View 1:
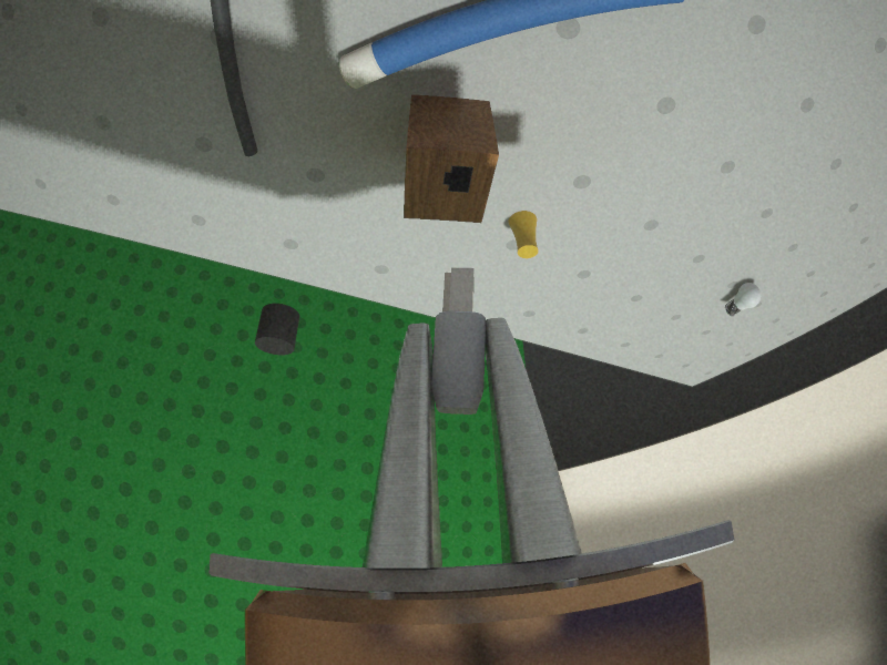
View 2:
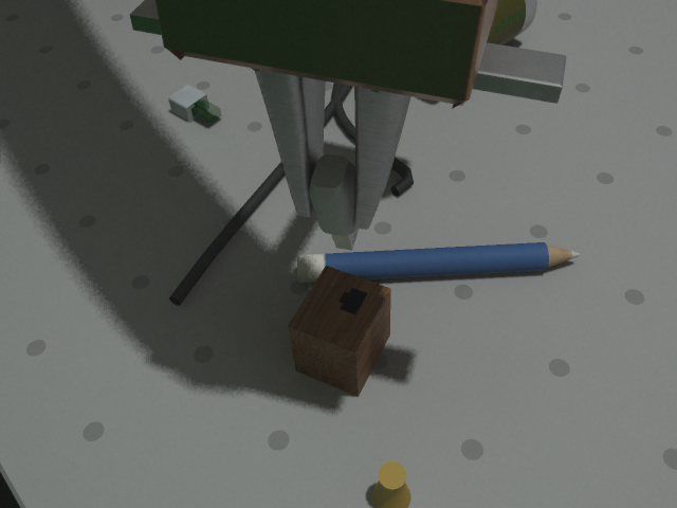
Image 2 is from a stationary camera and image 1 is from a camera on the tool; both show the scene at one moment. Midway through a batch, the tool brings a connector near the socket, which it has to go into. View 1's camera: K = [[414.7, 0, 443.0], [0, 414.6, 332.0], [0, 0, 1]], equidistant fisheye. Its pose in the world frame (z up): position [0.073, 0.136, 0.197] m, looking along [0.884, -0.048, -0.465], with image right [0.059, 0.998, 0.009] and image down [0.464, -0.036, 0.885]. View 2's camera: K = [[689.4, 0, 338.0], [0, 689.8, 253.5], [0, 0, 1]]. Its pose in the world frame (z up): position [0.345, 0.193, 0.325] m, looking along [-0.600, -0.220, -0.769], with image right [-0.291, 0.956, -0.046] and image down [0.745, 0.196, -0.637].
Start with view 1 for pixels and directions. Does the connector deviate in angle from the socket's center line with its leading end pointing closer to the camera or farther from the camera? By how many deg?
closer, 9°
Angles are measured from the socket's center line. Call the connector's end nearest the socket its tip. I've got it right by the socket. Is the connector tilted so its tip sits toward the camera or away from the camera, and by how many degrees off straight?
Tip toward the camera, 9°
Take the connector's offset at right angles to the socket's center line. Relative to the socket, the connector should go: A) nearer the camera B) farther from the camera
A
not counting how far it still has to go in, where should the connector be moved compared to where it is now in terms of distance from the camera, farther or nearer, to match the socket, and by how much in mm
nearer, 1 mm
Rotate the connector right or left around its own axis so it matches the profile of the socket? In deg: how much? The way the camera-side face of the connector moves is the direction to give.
right, 9°
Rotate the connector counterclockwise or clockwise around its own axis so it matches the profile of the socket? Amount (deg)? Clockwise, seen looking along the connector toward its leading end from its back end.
clockwise, 9°
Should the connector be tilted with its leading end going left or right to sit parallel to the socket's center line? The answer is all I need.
left
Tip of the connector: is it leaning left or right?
Right.
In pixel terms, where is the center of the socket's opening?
(460, 179)
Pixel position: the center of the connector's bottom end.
(463, 275)
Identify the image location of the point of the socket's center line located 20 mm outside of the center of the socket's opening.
(462, 217)
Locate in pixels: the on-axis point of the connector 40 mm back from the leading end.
(457, 406)
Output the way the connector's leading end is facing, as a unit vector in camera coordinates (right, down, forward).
[0.06, -0.95, 0.31]
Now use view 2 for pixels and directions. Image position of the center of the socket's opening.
(353, 301)
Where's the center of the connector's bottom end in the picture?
(348, 237)
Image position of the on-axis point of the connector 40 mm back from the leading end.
(330, 173)
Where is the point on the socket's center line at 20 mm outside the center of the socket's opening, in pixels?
(352, 273)
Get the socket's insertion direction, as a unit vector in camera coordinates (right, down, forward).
[0.05, 0.64, 0.77]
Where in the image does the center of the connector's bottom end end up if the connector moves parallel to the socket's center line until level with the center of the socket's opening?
(351, 302)
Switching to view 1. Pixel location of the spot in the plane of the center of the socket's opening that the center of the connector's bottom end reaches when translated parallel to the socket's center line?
(458, 181)
